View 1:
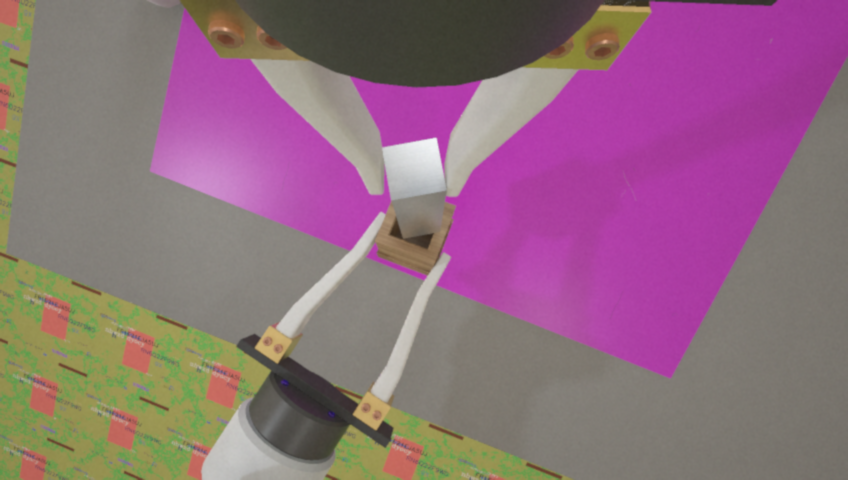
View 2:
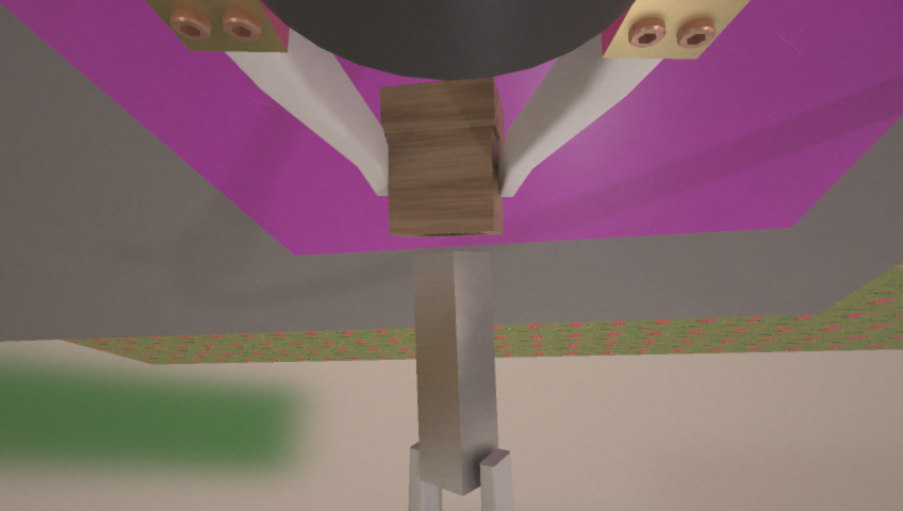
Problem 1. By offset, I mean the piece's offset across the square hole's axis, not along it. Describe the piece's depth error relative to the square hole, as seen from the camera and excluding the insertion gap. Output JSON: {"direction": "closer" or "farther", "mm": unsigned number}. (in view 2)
{"direction": "farther", "mm": 2.1}
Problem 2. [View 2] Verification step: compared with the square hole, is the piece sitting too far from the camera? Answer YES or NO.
YES
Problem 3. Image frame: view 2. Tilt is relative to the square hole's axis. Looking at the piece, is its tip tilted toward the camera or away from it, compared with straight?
away
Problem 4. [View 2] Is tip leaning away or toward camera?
away
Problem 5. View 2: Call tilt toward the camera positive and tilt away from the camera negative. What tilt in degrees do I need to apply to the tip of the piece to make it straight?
+2.8°
